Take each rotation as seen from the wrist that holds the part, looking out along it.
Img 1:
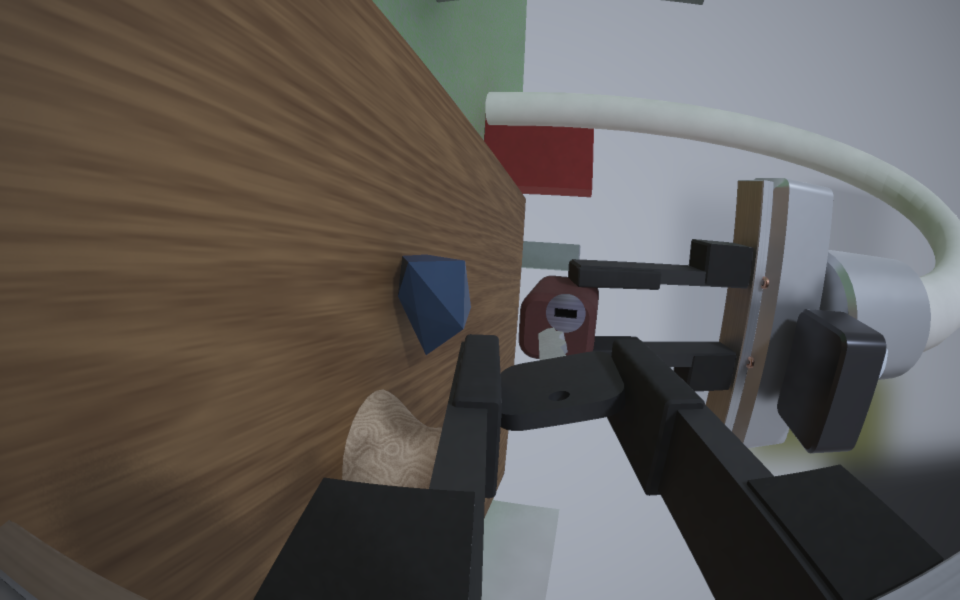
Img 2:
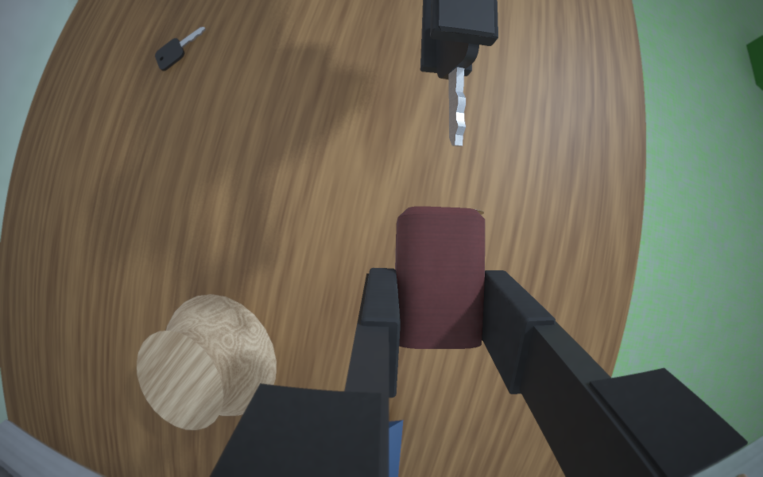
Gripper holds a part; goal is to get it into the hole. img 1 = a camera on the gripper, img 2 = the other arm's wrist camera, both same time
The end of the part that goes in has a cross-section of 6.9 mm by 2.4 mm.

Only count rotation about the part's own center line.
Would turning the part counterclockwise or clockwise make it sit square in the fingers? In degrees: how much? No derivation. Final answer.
clockwise, 14°

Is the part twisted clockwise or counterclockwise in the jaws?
counterclockwise
